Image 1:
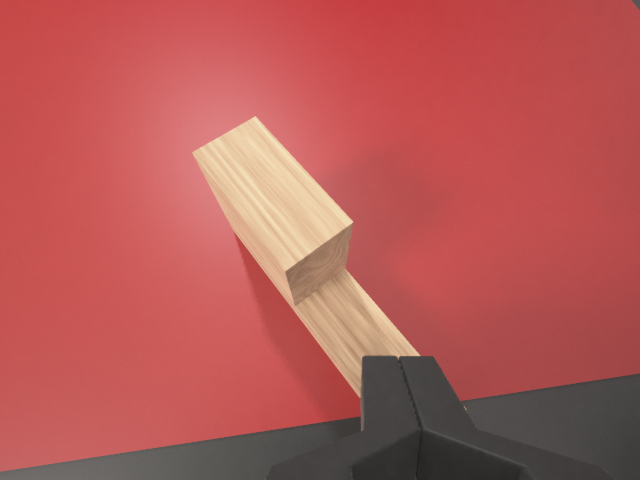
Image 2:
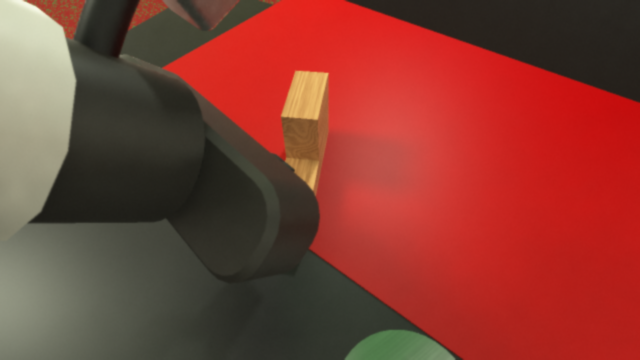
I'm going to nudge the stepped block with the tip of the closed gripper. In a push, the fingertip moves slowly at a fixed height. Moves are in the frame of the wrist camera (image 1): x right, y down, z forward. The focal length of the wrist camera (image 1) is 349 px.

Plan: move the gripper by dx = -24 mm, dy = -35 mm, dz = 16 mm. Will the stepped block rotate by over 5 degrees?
No

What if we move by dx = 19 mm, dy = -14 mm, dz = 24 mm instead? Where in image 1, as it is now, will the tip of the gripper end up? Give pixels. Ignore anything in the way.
(437, 308)
